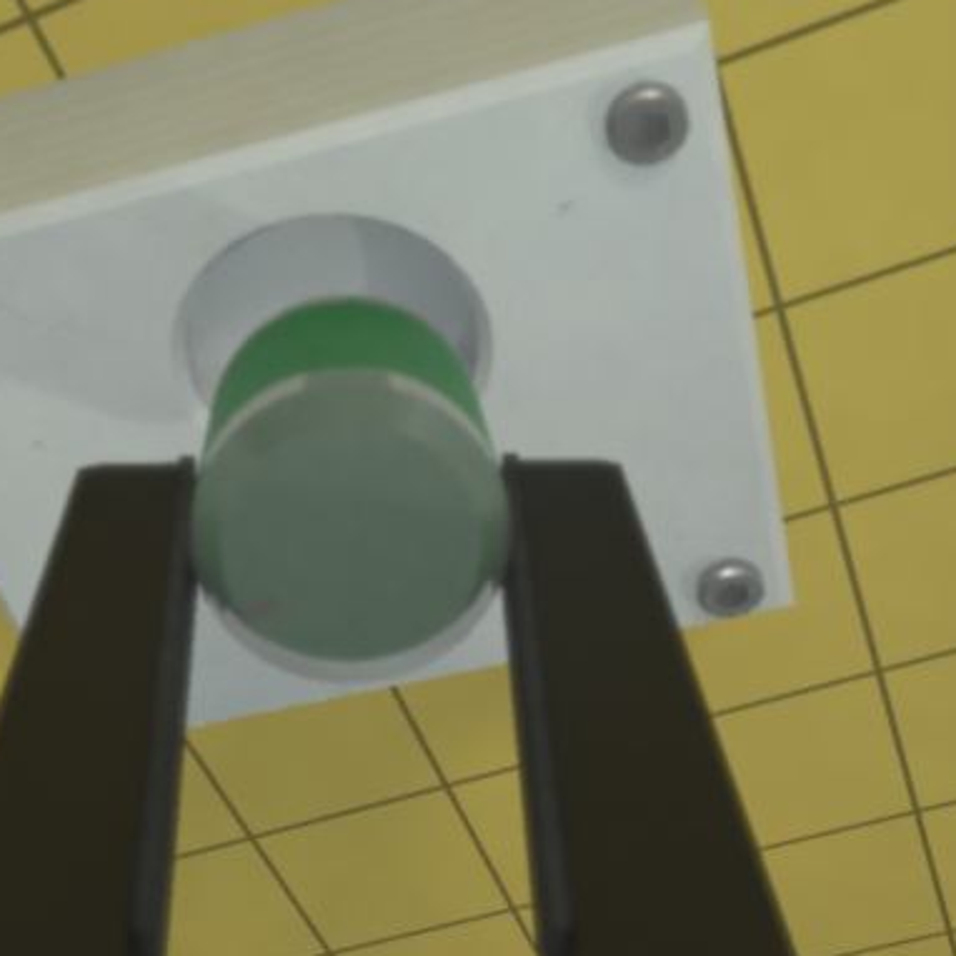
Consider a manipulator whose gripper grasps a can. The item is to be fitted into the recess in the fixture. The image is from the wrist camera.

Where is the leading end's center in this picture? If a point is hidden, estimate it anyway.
[344, 420]
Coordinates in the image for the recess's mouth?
[331, 357]
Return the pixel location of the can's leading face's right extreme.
[450, 419]
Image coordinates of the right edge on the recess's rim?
[480, 357]
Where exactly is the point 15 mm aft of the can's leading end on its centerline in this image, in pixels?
[347, 482]
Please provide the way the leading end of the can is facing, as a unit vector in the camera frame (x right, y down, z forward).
[0.01, -0.40, 0.92]
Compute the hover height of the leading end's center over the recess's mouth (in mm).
8.8 mm
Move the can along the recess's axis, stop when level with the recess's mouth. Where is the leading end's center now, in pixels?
[344, 355]
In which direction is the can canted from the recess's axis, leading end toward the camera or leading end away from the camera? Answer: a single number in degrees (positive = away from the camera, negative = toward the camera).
19.5
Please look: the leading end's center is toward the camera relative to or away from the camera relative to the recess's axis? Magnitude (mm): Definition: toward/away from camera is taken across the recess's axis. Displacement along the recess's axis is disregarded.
toward, 0.2 mm
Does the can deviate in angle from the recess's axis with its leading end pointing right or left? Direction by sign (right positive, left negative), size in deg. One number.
-0.6
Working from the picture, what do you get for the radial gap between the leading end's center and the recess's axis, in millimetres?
1.0 mm
